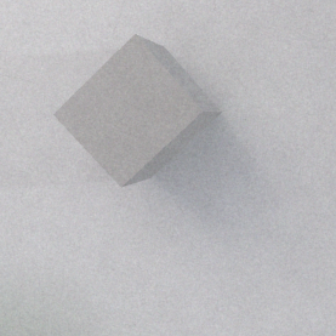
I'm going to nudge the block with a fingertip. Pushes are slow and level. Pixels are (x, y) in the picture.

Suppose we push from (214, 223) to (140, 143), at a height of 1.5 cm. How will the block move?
It slides, and turns clockwise by about 40° (seen from above).
